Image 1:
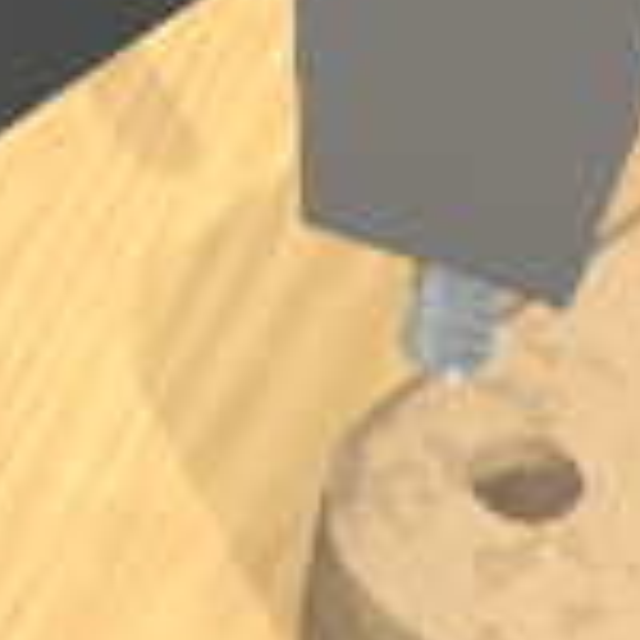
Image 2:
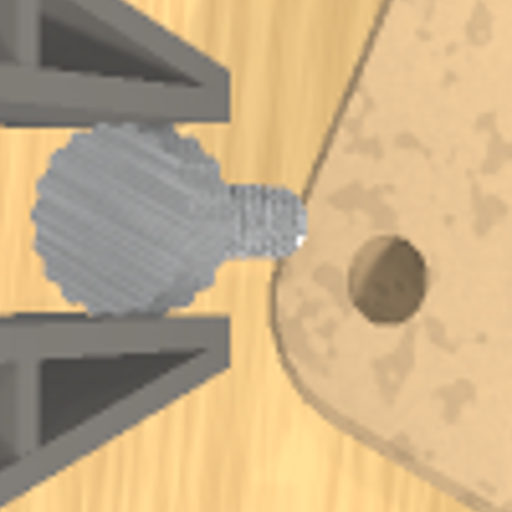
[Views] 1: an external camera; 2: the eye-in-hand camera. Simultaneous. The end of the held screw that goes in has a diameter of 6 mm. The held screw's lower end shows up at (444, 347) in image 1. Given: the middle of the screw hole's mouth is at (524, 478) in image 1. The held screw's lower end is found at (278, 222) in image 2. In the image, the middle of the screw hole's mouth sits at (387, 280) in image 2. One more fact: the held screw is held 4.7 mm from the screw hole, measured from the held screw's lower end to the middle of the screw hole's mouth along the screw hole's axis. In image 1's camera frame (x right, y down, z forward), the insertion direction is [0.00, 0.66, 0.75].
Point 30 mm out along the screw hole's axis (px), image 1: (599, 177)
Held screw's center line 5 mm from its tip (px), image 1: (455, 300)
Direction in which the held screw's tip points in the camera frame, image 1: [0.00, 0.65, 0.76]
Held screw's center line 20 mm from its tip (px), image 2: (142, 219)
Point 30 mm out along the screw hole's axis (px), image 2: (183, 275)
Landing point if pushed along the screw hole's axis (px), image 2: (307, 224)
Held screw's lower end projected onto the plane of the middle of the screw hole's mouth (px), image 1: (434, 392)

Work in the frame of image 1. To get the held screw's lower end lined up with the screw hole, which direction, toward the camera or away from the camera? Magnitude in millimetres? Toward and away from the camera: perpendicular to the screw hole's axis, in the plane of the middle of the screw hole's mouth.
Toward, 5 mm

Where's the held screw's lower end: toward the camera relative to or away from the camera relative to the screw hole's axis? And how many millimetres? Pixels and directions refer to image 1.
Away, 5 mm

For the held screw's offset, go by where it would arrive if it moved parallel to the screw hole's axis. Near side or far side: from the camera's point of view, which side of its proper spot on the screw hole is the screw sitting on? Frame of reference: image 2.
Far side
